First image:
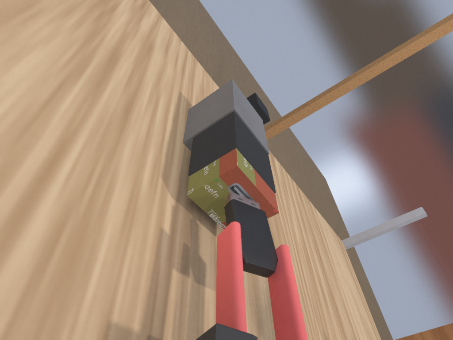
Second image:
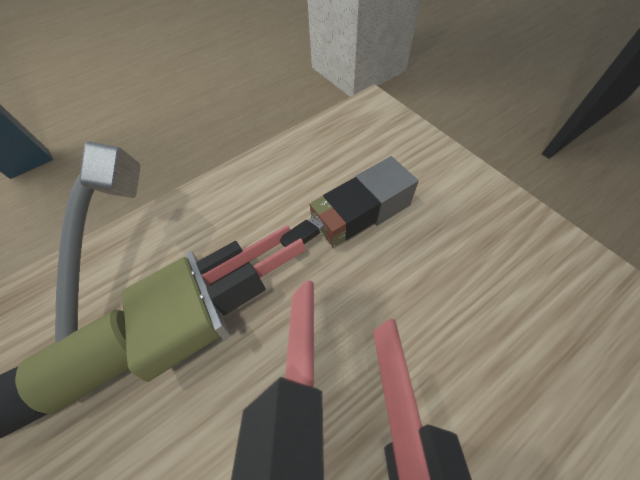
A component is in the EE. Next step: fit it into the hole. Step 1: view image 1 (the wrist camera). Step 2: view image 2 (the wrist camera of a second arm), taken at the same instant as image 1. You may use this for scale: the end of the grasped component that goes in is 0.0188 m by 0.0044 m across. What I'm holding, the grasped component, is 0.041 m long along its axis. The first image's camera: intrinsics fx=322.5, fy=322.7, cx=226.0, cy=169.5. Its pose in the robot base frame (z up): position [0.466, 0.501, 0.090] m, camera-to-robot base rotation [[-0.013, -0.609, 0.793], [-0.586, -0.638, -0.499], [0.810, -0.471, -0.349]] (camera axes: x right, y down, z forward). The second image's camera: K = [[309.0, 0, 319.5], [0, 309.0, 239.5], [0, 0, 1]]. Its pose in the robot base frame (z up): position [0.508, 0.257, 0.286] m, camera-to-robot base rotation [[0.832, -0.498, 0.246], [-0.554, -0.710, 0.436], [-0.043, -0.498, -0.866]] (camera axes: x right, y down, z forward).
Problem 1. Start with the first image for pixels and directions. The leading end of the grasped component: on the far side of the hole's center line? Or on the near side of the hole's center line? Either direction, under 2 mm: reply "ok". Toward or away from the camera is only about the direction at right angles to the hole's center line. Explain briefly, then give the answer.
The first image: tip at (243, 200), hole at (243, 197)
The second image: tip at (318, 222), hole at (320, 221)
Let g be the gap along the axis, d the offset away from the first image's camera, and s the offset to the right in the first image
s ≈ 0.0 mm
In the first image it looks 1.3 mm out along the axis: 0.68 g + 0.74 d = 1.3
In the second image it looks 2.0 mm out along the axis: 0.96 g - 0.28 s = 2.0
Solving: g = 2.1 mm, d = -0.2 mm
Answer: ok

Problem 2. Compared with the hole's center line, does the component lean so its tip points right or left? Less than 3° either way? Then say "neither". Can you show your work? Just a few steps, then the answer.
Tip at (243, 200)
30 mm back along its center line: (253, 248)
If it were straight, that would be at (246, 246)
The difference has a component of 5.9 px right
At about 2.24 px/mm, that's 5.9 / 2.24 = 2.6 mm
Its back end leans asin(2.6 / 30) = 5° that way, so its tip points left
Answer: left

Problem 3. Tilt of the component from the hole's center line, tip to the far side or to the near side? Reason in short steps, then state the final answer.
If it were straight, the component would be seen about 43° from end-on
It's seen about 47° from end-on
Its back end leans 47 - 43 = 4° to the far side, so its tip points to the near side
Answer: near side

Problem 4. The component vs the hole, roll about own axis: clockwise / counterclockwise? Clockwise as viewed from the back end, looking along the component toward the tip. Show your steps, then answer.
Across its tip, its midline runs from (228, 194) to (257, 205)
Matched to the hole, that would run from (233, 190) to (252, 209)
So it's rolled about 20° counterclockwise
Answer: counterclockwise
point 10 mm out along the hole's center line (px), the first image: (244, 211)
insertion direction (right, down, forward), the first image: [-0.01, -0.61, 0.79]
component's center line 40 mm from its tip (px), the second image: (285, 244)
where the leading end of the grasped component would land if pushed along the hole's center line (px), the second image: (320, 221)
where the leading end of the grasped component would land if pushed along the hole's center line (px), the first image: (243, 197)

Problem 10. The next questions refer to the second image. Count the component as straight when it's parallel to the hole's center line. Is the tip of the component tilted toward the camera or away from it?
away

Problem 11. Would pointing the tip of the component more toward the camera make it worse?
No

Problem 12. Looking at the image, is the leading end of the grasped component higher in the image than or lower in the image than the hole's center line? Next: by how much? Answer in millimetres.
higher, 0.1 mm
